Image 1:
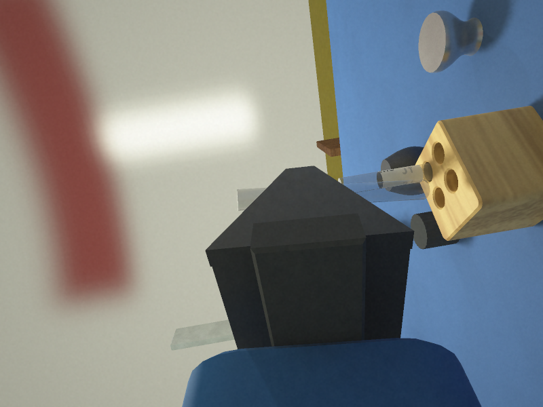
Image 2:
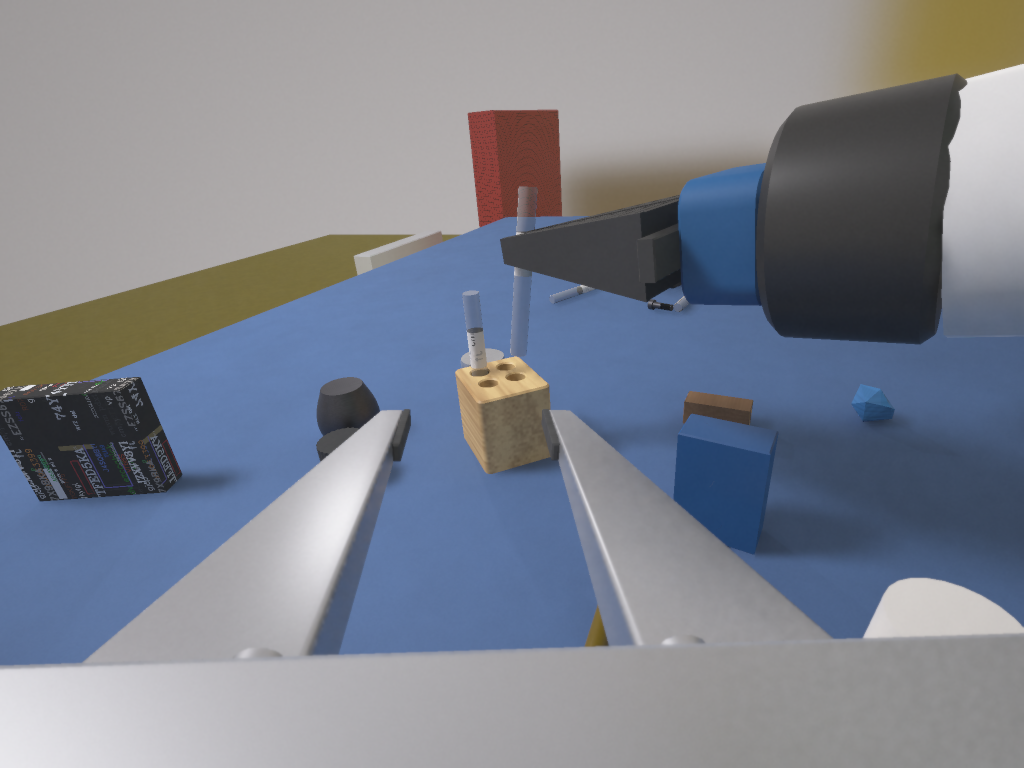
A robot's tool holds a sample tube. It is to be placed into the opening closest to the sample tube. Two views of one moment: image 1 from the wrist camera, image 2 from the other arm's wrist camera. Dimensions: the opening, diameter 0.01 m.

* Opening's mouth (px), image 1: [450, 180]
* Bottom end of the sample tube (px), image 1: [424, 189]
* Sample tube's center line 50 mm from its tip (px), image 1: [311, 195]
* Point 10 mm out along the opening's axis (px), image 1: [428, 184]
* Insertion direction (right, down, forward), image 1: [0.99, -0.17, 0.02]
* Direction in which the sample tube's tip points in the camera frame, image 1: [0.99, -0.06, 0.14]
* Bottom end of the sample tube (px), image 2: [518, 354]
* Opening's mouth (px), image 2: [515, 376]
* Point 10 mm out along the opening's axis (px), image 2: [514, 358]
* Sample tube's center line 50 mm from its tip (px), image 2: [524, 254]
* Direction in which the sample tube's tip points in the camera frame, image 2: [-0.05, 0.93, 0.35]
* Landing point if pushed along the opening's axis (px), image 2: [520, 377]
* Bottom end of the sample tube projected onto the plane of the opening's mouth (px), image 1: [454, 184]
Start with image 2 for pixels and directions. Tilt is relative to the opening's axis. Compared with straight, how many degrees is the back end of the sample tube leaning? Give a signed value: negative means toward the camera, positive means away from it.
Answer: +5°
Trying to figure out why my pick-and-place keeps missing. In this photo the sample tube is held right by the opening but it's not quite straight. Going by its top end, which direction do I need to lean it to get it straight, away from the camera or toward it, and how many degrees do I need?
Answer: Toward the camera, 5°
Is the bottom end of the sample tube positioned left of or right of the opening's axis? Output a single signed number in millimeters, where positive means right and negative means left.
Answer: 2
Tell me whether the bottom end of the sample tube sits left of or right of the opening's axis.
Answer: Right
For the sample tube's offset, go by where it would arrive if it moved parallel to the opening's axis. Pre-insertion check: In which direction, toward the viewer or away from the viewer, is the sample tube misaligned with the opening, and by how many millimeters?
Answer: Toward the viewer, 2 mm
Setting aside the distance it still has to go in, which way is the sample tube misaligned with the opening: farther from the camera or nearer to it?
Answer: Nearer
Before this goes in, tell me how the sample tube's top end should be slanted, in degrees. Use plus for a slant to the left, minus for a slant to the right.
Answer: +8°
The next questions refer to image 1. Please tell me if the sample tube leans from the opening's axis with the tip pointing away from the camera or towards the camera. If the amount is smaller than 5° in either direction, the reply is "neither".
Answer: Away
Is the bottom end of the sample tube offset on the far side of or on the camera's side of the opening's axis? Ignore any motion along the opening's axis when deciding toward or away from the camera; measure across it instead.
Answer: Camera's side
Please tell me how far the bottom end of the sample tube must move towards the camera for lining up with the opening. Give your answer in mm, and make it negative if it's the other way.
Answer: -2
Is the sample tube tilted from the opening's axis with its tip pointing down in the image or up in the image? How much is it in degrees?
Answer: Down, 6°
